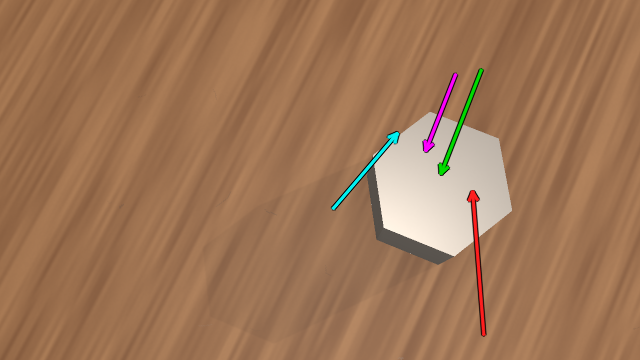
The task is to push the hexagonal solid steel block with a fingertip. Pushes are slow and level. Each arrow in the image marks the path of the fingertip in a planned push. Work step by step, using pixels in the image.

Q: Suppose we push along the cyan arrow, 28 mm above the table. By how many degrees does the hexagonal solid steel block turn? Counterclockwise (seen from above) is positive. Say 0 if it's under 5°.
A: Center of mass: (434, 191)
Path: (333, 208) to (397, 133)
Looking along the push, its line passes 21 mm left of the center of mass.
Pushing on the left turns it clockwise.
Answer: -31
